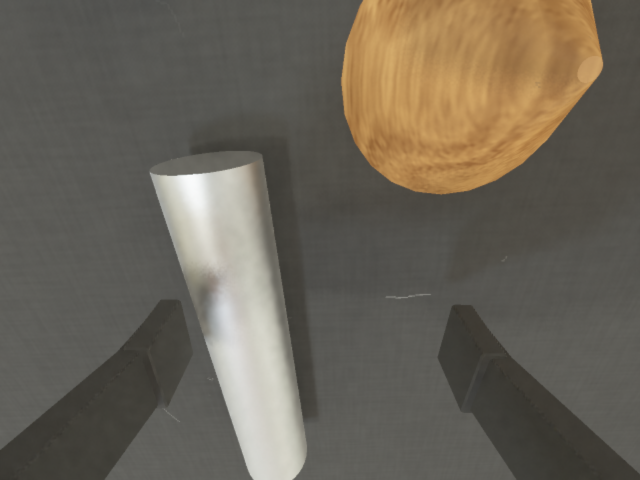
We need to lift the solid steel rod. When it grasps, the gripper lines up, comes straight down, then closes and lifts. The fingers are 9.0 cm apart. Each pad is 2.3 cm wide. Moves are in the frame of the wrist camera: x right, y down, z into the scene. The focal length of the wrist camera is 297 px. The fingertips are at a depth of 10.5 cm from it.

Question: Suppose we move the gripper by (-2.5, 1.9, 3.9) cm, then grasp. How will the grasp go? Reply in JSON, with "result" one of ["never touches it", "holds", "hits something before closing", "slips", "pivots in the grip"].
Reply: {"result": "holds"}

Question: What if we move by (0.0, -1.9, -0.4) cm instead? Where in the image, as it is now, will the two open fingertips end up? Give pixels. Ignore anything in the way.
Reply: (182, 273) and (448, 278)

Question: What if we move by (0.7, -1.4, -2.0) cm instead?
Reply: (183, 298) and (497, 303)
